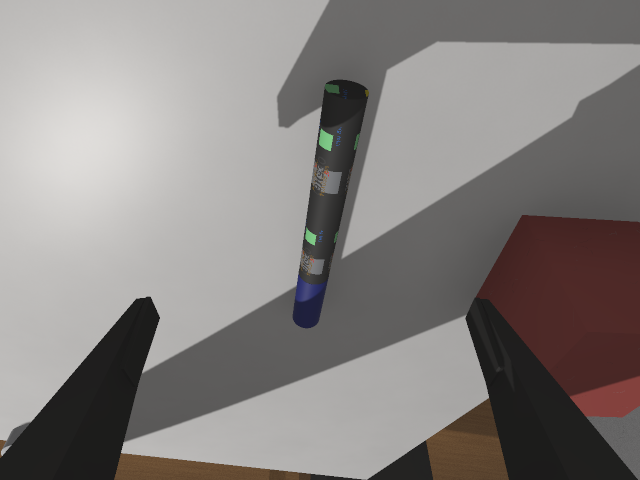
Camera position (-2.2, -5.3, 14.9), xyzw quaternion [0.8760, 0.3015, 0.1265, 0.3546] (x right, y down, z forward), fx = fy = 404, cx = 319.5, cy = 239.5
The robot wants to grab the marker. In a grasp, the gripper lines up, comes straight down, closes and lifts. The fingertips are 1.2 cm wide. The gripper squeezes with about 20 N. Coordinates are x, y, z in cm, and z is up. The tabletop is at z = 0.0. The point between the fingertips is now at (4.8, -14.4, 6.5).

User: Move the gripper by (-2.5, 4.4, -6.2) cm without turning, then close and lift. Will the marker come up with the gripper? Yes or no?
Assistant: Yes

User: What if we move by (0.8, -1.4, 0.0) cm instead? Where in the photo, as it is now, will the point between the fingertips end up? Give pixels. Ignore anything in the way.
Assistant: (306, 333)

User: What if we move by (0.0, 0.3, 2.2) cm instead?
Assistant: (318, 362)

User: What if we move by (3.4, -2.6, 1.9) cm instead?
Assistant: (342, 411)

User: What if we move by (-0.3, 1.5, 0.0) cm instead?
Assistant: (333, 281)
